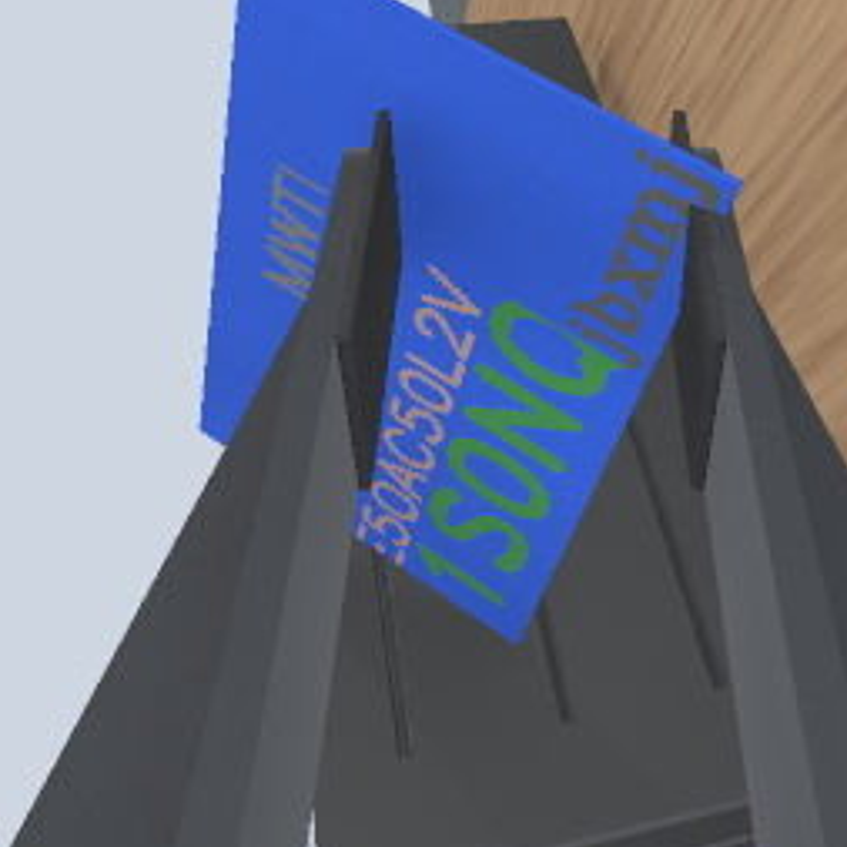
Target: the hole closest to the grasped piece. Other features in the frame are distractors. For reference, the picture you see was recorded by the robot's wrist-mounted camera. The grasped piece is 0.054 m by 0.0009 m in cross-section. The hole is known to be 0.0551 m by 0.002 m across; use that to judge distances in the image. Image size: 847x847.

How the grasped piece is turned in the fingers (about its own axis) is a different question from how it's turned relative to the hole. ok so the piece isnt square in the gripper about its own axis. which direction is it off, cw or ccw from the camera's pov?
cw

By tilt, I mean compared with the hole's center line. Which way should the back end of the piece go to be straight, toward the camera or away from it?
Toward the camera, by 2°.

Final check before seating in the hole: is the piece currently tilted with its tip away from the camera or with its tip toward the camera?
It is tilted with its tip 2° toward the camera.

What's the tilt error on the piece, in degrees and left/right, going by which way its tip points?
8° left

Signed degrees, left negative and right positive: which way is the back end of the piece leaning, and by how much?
+8°

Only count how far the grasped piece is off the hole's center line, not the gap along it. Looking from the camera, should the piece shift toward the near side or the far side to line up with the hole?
Near side

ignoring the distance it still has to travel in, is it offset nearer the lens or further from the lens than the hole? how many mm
further from the lens, 0.7 mm

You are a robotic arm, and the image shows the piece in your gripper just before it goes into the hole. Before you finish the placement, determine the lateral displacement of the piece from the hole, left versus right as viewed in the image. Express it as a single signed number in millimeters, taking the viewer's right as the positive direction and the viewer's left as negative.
-3.5 mm

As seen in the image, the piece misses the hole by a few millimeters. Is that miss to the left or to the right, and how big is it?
To the left, 3.5 mm

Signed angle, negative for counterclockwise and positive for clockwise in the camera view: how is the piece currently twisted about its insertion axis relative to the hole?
-48°
